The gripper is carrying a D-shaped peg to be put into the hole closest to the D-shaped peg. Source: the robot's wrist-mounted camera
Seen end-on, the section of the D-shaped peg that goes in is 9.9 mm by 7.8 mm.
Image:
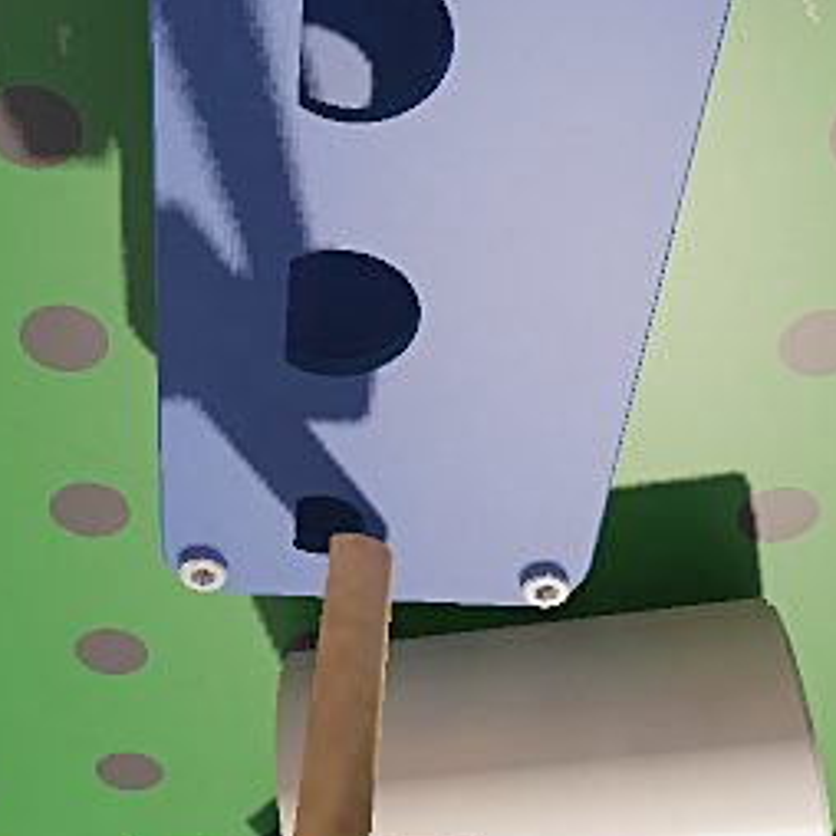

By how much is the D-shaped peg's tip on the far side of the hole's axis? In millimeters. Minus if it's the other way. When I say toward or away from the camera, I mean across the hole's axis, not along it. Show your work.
Leading end at (354, 556), hole at (321, 525)
Gap along the axis ≈ 2.1 mm
Pushed straight in, it lands at (354, 542)
Its miss has a component of 16.7 px away from the camera
Scale that way ≈ 5.42 px/mm
Offset = 16.7 / 5.42 = 3.1 mm
So: 3.1

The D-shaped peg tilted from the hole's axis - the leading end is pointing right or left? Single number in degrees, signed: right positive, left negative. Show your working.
Leading end at (354, 556)
30 mm back along its center line: (327, 795)
If it were straight, that would be at (355, 785)
The difference has a component of 27.6 px left
At about 9.48 px/mm, that's 27.6 / 9.48 = 2.9 mm
Its rear end leans asin(2.9 / 30) = 6° that way, so its leading end points right
So: 6

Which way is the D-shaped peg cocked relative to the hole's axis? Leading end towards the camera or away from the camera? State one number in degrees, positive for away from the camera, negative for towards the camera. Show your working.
If it were straight, the D-shaped peg would be seen about 51° from end-on
It's seen about 55° from end-on
Its rear end leans 55 - 51 = 4° away from the camera, so its leading end points towards the camera
So: -4

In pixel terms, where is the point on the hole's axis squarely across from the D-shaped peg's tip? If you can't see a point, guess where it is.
(320, 538)
